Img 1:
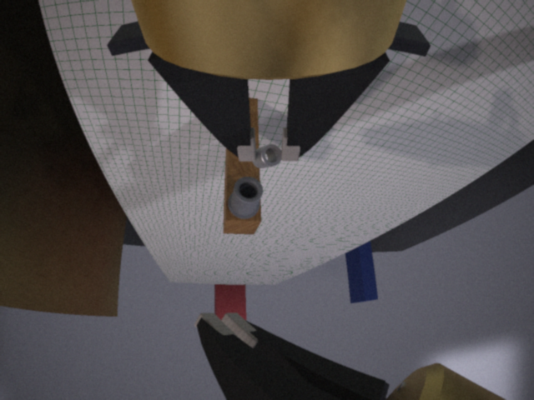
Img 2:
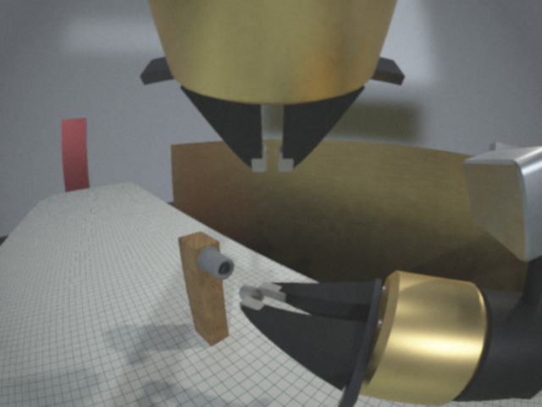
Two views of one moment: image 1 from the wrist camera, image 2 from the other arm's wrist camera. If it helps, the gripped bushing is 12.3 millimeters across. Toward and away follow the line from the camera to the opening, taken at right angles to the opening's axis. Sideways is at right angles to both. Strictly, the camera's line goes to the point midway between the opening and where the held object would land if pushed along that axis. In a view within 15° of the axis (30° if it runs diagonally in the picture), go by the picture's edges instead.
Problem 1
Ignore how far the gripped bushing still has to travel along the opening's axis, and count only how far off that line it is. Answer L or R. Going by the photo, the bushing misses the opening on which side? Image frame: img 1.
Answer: R

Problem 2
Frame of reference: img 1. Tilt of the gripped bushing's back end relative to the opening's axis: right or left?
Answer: Right

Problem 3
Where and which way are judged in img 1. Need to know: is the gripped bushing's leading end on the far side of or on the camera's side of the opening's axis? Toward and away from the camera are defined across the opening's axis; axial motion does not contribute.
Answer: Far side

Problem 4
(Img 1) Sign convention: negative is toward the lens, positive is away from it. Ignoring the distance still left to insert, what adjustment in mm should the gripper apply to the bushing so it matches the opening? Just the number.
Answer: -7.1

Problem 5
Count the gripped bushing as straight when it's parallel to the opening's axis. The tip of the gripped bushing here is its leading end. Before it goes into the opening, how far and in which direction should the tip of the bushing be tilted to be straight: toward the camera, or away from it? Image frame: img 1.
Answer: 22° toward the camera
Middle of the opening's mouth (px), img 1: (248, 189)
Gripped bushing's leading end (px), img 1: (261, 158)
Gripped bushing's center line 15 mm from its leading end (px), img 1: (271, 155)
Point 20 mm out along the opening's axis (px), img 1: (253, 174)
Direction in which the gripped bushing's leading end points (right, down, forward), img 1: [-0.37, -0.04, 0.93]
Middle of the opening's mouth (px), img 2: (225, 269)
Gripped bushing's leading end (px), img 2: (246, 292)
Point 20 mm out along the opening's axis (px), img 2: (241, 279)
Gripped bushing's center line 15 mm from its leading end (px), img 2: (256, 295)
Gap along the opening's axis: 28.6 mm
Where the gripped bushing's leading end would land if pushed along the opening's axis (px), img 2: (222, 277)
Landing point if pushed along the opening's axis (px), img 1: (253, 181)
